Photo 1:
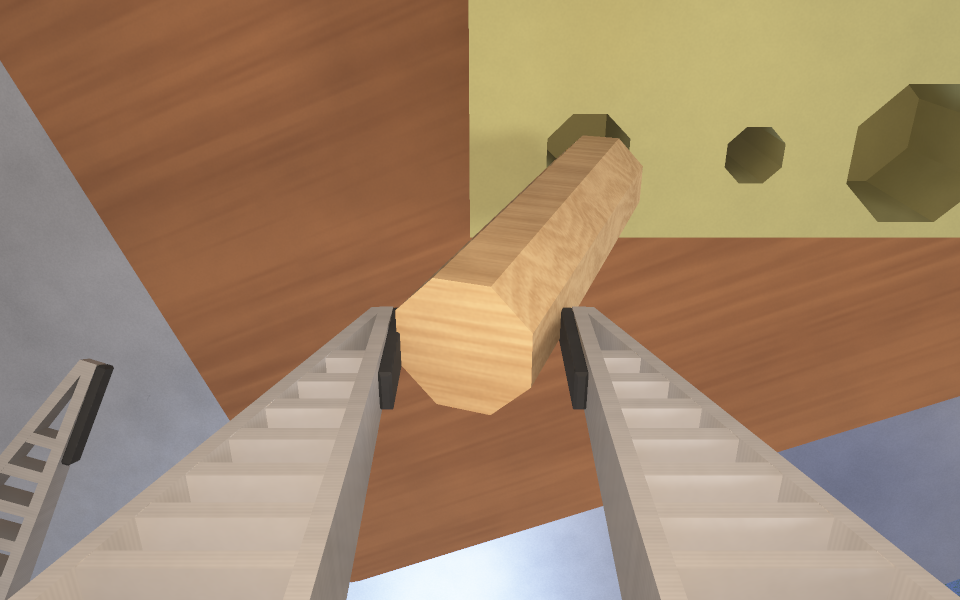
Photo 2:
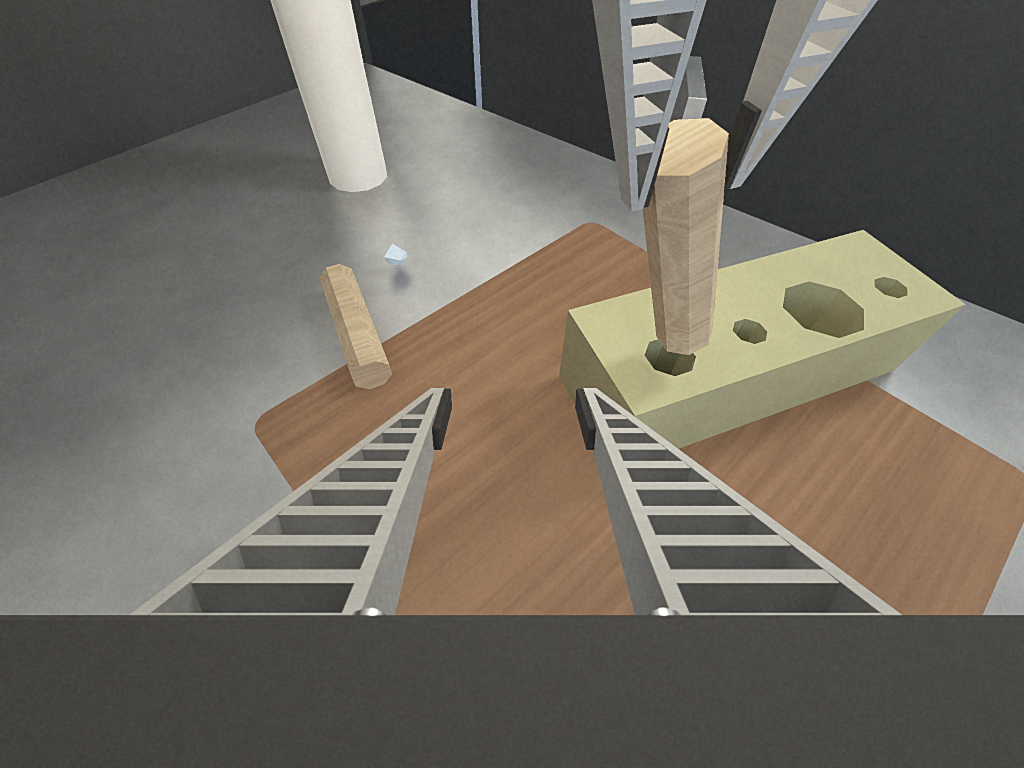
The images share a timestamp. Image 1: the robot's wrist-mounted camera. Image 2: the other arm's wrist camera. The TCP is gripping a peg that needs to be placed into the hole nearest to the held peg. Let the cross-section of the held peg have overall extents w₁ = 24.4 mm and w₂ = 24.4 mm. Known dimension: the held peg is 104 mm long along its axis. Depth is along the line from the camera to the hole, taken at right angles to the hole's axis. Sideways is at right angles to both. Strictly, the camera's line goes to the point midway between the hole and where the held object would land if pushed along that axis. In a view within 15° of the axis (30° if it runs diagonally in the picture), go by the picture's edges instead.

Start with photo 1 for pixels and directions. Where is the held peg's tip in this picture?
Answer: (597, 179)
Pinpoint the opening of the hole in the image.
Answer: (587, 155)
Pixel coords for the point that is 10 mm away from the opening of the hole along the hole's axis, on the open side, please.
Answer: (592, 164)
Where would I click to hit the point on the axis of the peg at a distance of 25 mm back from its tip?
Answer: (576, 206)
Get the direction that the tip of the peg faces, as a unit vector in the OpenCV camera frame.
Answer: [0.35, -0.41, 0.84]
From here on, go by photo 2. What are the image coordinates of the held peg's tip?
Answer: (684, 332)
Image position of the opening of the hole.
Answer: (670, 355)
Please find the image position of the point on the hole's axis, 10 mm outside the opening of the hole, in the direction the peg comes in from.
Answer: (675, 343)
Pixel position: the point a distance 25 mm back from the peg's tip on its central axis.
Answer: (683, 301)
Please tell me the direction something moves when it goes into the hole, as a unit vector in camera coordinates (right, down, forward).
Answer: [0.00, 0.59, 0.80]
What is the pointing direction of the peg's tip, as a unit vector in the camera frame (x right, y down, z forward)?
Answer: [0.32, 0.45, 0.83]
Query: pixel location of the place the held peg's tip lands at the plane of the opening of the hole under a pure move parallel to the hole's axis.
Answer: (672, 358)
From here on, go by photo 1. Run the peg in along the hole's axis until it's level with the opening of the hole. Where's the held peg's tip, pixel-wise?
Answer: (588, 161)
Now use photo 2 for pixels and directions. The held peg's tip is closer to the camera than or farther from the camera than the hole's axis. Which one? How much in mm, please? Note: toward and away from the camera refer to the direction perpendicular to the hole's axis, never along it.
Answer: 1 mm closer
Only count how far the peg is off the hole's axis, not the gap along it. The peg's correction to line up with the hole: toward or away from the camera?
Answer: Away
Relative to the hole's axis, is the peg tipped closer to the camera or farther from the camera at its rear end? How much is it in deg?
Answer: 16° closer
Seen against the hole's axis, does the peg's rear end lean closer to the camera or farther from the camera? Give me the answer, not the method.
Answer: Closer
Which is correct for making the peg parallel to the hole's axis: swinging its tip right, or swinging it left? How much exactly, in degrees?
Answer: 13° left
